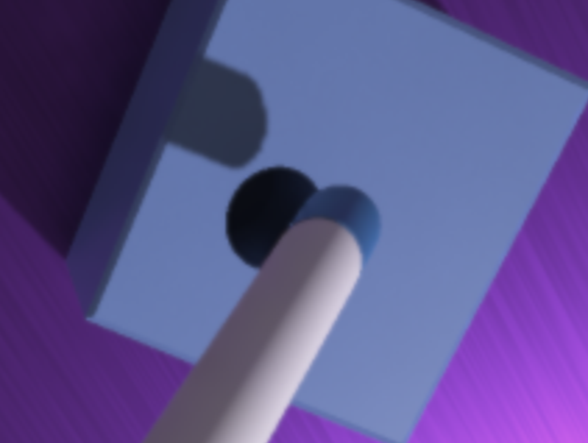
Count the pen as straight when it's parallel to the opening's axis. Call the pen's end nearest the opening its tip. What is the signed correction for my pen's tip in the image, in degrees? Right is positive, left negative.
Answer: -22°

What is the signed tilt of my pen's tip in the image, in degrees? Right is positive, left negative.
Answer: 22°

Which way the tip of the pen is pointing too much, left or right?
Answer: It points too much to the right.

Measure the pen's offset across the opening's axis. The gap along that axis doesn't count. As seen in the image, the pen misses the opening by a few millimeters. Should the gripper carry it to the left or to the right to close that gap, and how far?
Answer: To the left, 5 mm

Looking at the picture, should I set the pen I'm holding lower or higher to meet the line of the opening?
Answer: lower

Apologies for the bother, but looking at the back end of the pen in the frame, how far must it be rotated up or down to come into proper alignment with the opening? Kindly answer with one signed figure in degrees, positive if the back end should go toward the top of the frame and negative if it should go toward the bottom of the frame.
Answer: +12°

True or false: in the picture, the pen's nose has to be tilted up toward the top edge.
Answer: False
